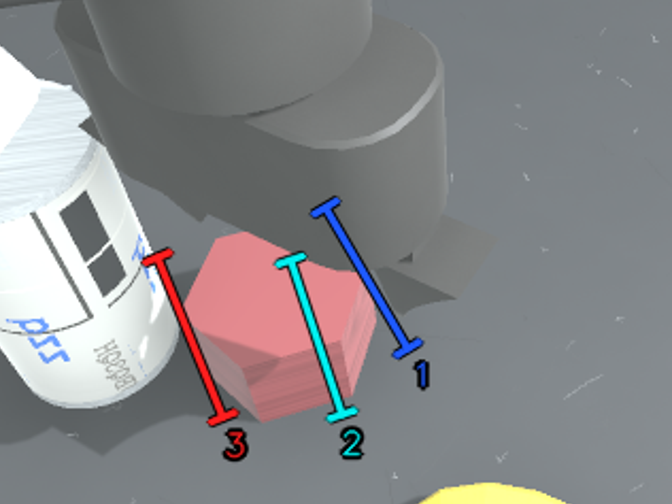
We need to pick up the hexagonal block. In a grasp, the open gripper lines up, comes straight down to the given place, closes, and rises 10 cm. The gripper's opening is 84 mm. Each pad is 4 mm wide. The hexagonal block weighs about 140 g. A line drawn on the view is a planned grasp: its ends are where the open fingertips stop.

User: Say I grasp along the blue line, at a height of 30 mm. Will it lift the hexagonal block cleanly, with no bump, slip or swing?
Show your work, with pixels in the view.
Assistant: Open fingertips: (325, 207) and (407, 348)
Way in: clear.
The fingers overlap it by 13 mm from their tips.
They only catch its edge, so the first finger pushes it aside.
Answer: No
